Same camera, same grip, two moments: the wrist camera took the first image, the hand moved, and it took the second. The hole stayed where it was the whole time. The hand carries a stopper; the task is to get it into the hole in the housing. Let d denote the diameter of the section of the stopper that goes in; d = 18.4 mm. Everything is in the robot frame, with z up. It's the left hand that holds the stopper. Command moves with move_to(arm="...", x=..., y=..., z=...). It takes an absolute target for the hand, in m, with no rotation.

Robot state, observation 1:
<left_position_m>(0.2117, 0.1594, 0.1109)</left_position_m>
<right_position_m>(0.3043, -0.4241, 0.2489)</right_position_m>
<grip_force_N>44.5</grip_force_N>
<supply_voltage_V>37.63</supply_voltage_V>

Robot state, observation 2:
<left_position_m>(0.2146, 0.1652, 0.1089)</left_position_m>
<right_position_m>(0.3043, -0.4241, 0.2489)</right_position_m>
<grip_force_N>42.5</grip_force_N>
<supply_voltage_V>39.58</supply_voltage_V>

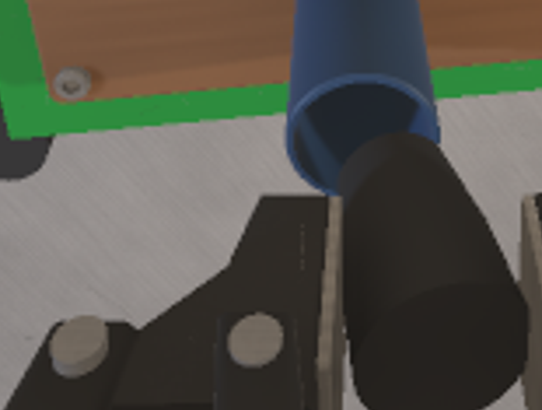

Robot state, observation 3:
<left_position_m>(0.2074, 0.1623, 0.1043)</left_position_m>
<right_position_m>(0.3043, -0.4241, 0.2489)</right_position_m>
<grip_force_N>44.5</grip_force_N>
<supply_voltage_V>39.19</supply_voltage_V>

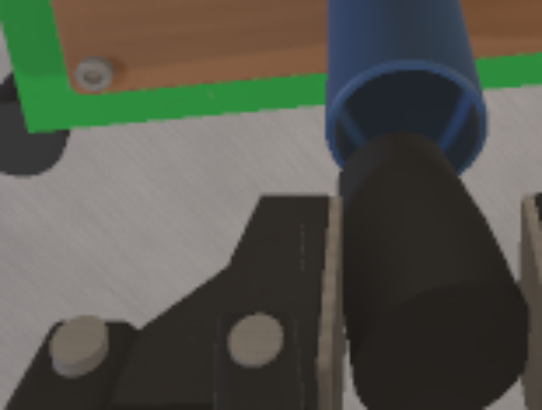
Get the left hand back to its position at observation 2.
move_to(arm="left", x=0.2146, y=0.1652, z=0.1089)
